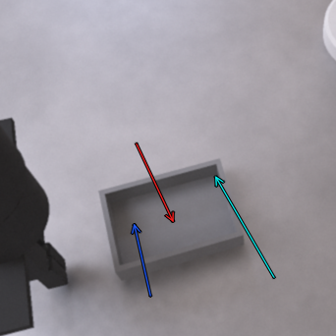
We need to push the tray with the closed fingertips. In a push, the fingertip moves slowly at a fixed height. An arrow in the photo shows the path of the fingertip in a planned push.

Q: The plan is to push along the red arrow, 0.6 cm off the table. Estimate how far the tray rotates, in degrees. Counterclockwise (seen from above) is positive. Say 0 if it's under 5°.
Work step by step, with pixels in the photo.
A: The push goes from [136, 143] to [172, 220].
In the photo, it goes mostly down.
The center of mass is at [172, 219].
The push's line passes through the center of mass.
Pushing down, through the center of mass, slides it with almost no turn.
Answer: 0
